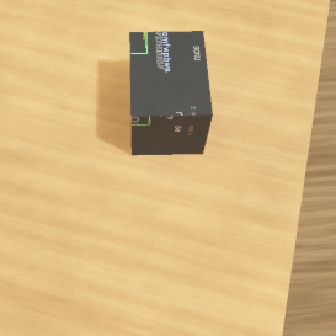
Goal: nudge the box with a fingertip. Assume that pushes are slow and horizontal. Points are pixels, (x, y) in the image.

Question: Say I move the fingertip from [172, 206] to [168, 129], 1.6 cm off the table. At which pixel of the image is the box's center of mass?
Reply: [166, 94]

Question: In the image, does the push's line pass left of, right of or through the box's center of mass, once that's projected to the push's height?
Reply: Through it

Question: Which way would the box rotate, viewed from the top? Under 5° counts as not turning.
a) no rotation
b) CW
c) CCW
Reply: a
